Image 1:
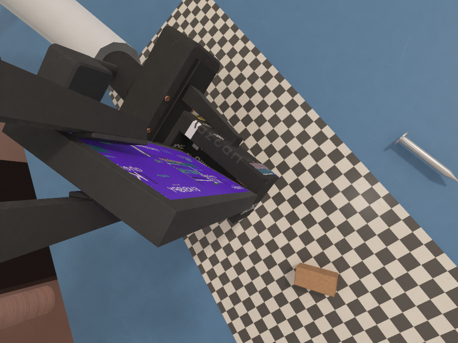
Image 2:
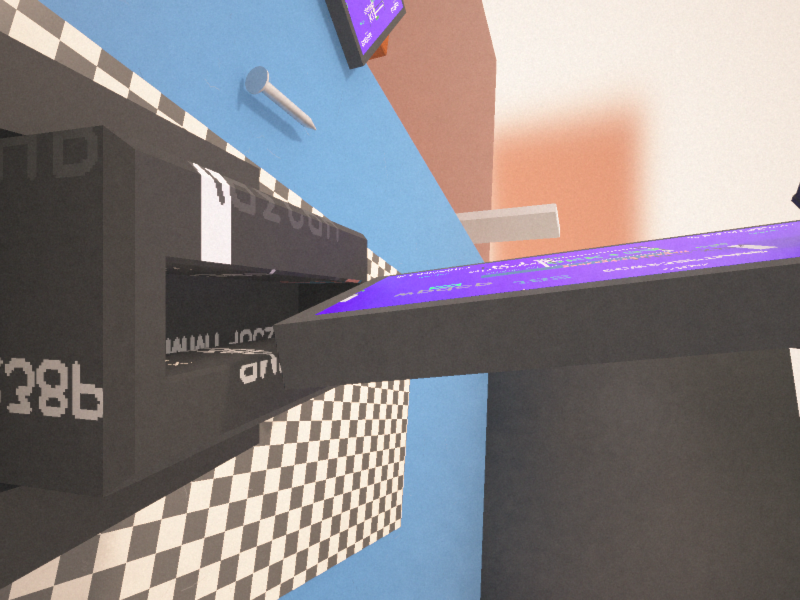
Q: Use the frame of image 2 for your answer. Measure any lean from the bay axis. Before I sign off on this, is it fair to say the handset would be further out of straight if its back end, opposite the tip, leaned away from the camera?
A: Yes
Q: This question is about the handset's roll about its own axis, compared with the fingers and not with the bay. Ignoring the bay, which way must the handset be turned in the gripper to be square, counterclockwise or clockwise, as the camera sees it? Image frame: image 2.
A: It must be turned counterclockwise in the gripper.
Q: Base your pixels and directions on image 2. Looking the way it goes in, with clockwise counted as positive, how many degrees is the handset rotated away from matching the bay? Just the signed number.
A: -9.6
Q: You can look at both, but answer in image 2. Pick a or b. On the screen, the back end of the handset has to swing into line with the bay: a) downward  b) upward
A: a
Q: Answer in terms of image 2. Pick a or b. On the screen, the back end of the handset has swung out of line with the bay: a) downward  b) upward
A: b
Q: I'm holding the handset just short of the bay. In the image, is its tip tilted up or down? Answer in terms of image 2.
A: Down
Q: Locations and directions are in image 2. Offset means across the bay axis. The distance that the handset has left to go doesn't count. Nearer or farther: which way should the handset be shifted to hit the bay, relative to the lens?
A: Nearer
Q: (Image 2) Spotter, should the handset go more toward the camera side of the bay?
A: Yes
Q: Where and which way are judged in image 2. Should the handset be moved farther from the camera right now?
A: No
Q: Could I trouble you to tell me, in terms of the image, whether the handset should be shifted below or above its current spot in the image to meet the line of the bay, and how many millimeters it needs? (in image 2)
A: Above, 0.7 mm
